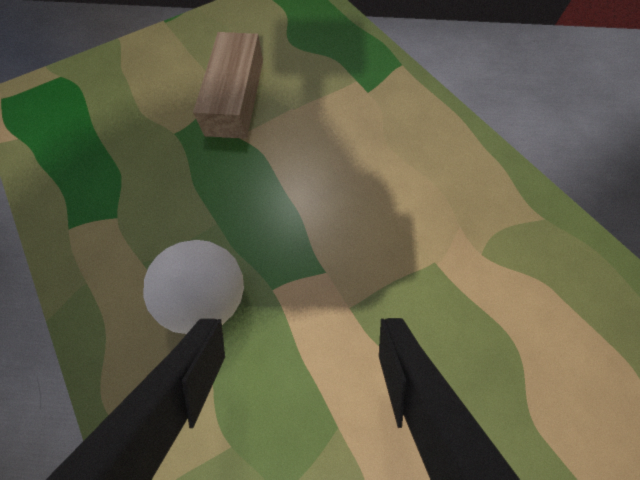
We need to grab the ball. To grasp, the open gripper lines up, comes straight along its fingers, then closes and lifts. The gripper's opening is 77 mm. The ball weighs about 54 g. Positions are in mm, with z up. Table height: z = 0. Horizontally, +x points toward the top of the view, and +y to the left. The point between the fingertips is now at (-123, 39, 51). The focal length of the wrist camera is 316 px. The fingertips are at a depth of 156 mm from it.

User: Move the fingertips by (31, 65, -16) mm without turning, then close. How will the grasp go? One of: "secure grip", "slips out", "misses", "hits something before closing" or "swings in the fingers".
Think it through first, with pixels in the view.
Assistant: Open fingertips: (126, 286) and (258, 285)
Their height above the table: 35 mm
Way in: clear.
The fingers overlap it by 21 mm from their tips.
Width at the pads: 52 mm
Once gripped, the pads press on it about 15° from head-on.
Weight: about 54 g
Center of mass: (196, 286)
The pads can hold that.
Answer: secure grip
